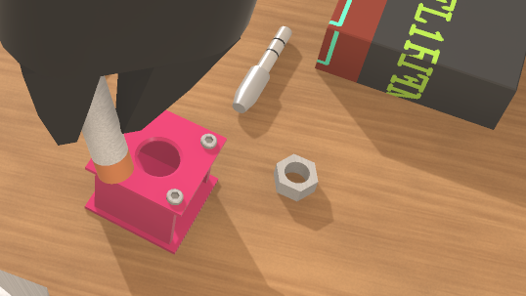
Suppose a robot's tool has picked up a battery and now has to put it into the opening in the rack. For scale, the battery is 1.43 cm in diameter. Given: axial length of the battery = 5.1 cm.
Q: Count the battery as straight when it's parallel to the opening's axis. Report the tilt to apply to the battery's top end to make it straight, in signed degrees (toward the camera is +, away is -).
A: +13°
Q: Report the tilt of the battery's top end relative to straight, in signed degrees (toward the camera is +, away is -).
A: -13°
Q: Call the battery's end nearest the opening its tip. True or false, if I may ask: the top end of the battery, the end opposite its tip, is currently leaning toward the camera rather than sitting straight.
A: False
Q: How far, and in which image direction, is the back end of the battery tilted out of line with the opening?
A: 16° to the left
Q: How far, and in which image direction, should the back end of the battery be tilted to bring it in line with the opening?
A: 16° to the right
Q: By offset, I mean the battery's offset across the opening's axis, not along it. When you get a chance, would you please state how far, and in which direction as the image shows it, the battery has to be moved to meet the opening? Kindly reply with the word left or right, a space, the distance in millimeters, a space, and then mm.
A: right 16.2 mm
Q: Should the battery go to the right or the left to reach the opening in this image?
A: The right
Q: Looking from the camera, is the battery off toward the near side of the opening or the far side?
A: Near side
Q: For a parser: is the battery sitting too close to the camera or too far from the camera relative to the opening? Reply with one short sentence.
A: It is too close to the camera.
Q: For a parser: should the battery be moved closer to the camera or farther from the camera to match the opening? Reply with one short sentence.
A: It should be moved farther from the camera.
